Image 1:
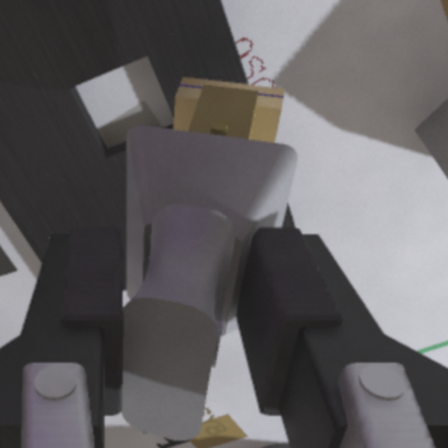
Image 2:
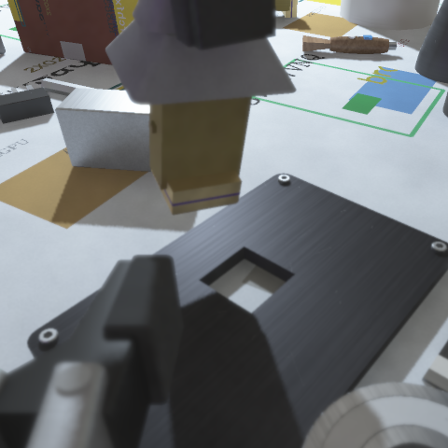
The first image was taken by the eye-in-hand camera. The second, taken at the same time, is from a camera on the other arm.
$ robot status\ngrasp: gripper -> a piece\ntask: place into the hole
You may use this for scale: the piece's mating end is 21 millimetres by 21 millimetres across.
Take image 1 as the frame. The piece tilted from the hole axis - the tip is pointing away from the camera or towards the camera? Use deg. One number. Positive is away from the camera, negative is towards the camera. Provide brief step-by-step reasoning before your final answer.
Tip at (227, 124)
50 mm back along its center line: (187, 283)
If it were straight, that would be at (248, 269)
The difference has a component of 19.8 px away from the camera
At about 4.76 px/mm, that's 19.8 / 4.76 = 4.2 mm
Its tail end leans asin(4.2 / 50) = 5° that way, so its tip points towards the camera
=> -5
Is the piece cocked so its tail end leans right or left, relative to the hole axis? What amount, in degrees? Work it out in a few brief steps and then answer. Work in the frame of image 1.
Tip at (227, 124)
50 mm back along its center line: (187, 283)
If it were straight, that would be at (248, 269)
The difference has a component of 58.7 px left
At about 6.34 px/mm, that's 58.7 / 6.34 = 9.3 mm
Its tail end leans asin(9.3 / 50) = 11° that way, so its tip points right
=> Left, 11 degrees
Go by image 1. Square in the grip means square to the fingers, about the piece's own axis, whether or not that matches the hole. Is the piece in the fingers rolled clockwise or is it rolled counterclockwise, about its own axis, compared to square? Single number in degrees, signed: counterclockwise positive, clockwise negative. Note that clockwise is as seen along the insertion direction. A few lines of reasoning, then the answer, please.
Across its tip, its midline runs from (183, 118) to (273, 130)
Square in the fingers, that would run from (183, 118) to (273, 131)
So it's rolled about 1° counterclockwise
=> 1
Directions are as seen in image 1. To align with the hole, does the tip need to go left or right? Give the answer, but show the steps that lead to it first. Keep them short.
Tip at (227, 124), hole at (125, 110)
Gap along the axis ≈ 20.5 mm
Pushed straight in, it lands at (222, 87)
Its miss has a component of 96.7 px right
Scale that way ≈ 3.95 px/mm
Offset = 96.7 / 3.95 = 24.5 mm
=> Left
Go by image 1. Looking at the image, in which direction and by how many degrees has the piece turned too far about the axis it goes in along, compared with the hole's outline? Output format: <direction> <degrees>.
clockwise 25
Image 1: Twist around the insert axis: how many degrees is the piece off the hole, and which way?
25°, clockwise
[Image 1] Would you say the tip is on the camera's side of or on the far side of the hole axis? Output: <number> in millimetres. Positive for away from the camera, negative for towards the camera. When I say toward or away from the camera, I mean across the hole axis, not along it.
-5.9
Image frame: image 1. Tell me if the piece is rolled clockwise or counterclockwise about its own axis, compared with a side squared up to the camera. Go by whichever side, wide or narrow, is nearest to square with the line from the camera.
Counterclockwise
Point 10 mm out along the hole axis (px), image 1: (122, 127)
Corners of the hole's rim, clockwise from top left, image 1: (69, 89), (147, 56), (179, 130), (105, 158)
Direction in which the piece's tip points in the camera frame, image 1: [0.27, -0.68, 0.69]
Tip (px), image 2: (193, 187)
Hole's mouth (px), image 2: (247, 277)
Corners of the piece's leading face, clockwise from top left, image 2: (152, 172), (212, 163), (235, 203), (173, 215)
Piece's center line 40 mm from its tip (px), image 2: (203, 62)
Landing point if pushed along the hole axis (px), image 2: (199, 239)
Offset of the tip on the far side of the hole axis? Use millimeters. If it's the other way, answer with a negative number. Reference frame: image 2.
20.4
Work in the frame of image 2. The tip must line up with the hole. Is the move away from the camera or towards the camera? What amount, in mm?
Towards, 20.4 mm
